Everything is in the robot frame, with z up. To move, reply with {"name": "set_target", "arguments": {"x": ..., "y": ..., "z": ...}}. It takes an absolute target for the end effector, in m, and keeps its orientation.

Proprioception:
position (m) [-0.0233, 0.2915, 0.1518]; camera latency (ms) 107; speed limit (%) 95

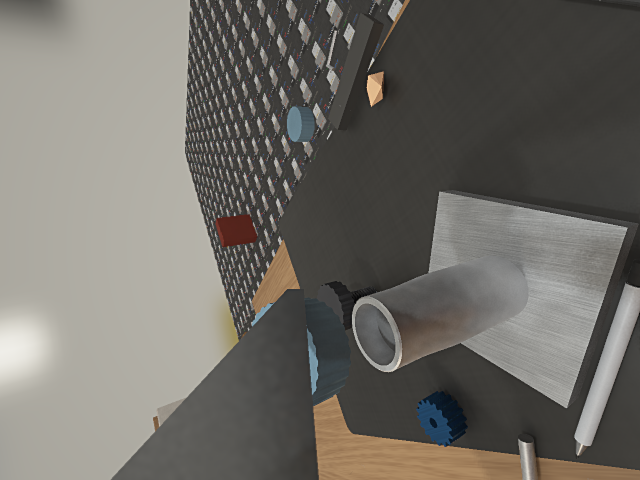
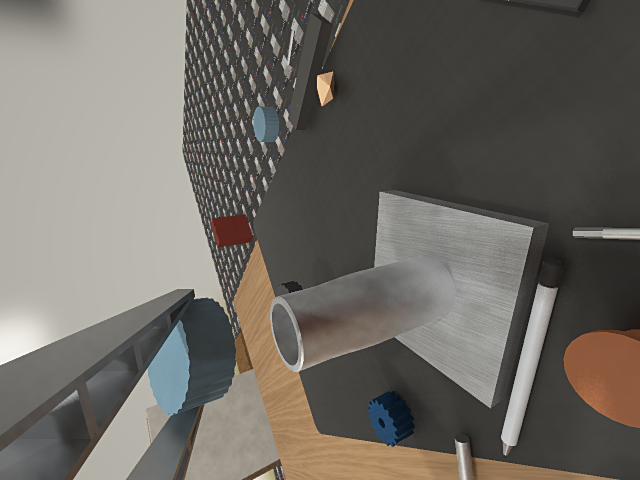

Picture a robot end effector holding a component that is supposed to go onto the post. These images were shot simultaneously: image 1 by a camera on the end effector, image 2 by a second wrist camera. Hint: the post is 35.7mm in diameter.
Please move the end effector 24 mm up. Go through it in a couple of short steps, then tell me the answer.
Now at [-0.0233, 0.2915, 0.1518]
Move by [0.0000, 0.0000, 0.0240]
x: -0.0233 + 0.0000 = -0.0233
y: 0.2915 + 0.0000 = 0.2915
z: 0.1518 + 0.0240 = 0.1758
Final answer: {"name": "set_target", "arguments": {"x": -0.0233, "y": 0.2915, "z": 0.1758}}
